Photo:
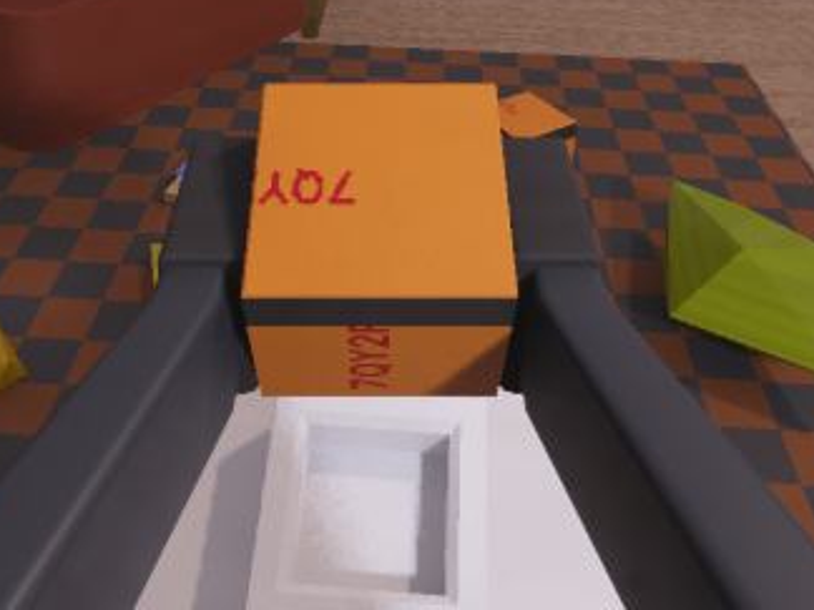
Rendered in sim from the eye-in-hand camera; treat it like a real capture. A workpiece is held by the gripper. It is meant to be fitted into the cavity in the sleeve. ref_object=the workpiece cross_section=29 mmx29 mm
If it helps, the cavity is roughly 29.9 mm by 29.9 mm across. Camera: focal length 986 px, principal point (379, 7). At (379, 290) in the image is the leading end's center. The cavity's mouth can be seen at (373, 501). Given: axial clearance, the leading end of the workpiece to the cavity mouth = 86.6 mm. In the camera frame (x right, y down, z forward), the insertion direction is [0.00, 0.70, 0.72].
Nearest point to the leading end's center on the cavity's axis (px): (370, 285)
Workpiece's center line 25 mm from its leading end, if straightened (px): (379, 184)

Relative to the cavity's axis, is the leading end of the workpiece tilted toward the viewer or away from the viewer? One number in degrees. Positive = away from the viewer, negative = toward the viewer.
0
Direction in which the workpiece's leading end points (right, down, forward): [0.00, 0.70, 0.72]
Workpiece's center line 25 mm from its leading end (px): (379, 184)
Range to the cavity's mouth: 21.8 cm

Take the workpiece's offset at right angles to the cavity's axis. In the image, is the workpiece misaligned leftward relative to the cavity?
No

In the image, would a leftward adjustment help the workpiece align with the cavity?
Yes
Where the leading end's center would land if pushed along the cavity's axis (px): (379, 506)
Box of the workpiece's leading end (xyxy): [261, 198, 496, 398]

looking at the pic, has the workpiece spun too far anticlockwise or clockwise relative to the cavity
anticlockwise

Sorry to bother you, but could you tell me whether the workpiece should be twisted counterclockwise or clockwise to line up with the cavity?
Clockwise
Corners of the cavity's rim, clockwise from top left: (307, 420), (450, 430), (447, 593), (287, 580)

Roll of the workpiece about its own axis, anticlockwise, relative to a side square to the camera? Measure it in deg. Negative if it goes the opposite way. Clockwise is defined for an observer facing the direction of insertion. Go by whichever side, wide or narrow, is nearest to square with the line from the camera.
0
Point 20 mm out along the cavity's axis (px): (372, 465)
